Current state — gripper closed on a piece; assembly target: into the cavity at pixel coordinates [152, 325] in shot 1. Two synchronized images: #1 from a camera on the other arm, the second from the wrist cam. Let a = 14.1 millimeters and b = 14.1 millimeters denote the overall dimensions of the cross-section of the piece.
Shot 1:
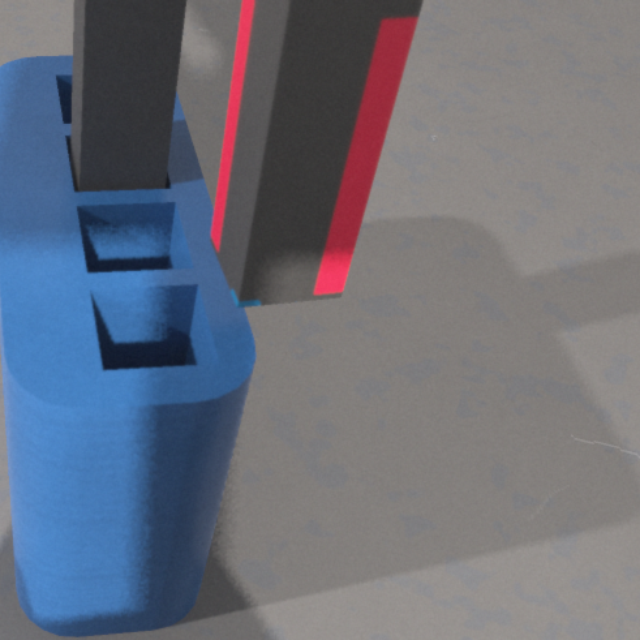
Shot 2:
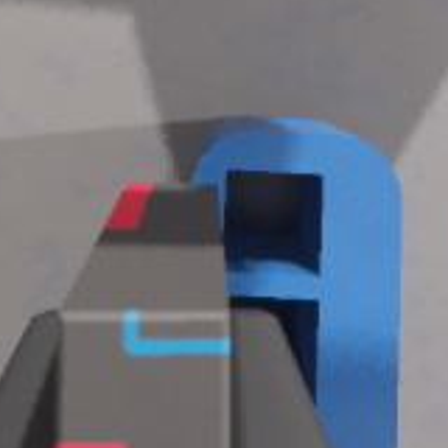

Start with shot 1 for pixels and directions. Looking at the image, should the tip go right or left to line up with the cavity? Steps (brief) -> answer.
Tip at (273, 271), cavity at (152, 325)
Gap along the axis ≈ 8.3 mm
Pushed straight in, it lands at (262, 315)
Its miss has a component of 106.3 px right
Scale that way ≈ 7.13 px/mm
Offset = 106.3 / 7.13 = 14.9 mm
Answer: left
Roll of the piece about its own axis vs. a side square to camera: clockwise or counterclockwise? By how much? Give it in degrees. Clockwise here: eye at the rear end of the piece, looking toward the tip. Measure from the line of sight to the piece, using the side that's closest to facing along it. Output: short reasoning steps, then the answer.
Across its tip, its midline runs from (226, 275) to (319, 266)
Square to the camera, that would run from (225, 262) to (321, 279)
So it's rolled about 24° counterclockwise
Answer: counterclockwise, 24°
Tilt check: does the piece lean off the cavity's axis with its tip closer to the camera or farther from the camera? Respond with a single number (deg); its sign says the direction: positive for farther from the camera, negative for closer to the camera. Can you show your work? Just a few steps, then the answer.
Tip at (273, 271)
30 mm back along its center line: (315, 63)
If it were straight, that would be at (321, 67)
The difference has a component of 3.8 px farther from the camera
At about 4.53 px/mm, that's 3.8 / 4.53 = 0.8 mm
Its rear end leans asin(0.8 / 30) = 2° that way, so its tip points closer to the camera
Answer: -2
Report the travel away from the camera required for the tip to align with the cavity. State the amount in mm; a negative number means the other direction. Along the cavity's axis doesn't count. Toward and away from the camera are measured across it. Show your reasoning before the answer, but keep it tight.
Tip at (273, 271), cavity at (152, 325)
Gap along the axis ≈ 8.3 mm
Pushed straight in, it lands at (262, 315)
Its miss has a component of 28.5 px farther from the camera
Scale that way ≈ 4.92 px/mm
Offset = 28.5 / 4.92 = 5.8 mm
Answer: -5.8
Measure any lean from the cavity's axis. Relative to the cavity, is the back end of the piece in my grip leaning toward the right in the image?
No
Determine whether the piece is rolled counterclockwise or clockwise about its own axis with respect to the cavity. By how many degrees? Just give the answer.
counterclockwise, 3°
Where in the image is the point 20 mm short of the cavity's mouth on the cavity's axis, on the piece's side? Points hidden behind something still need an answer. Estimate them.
(166, 210)
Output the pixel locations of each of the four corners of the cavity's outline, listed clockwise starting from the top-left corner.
(89, 289), (198, 284), (219, 363), (102, 370)
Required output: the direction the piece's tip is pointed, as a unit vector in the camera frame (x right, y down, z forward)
[-0.02, 0.68, 0.73]
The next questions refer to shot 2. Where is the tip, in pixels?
(171, 230)
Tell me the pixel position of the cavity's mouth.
(273, 222)
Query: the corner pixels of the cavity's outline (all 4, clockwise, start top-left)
(226, 169), (324, 174), (320, 277), (221, 271)
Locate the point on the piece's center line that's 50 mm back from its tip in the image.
(157, 315)
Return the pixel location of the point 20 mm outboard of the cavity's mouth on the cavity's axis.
(279, 242)
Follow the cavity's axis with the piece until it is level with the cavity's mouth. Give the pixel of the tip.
(174, 222)
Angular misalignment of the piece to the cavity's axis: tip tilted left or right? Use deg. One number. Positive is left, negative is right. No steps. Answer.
1
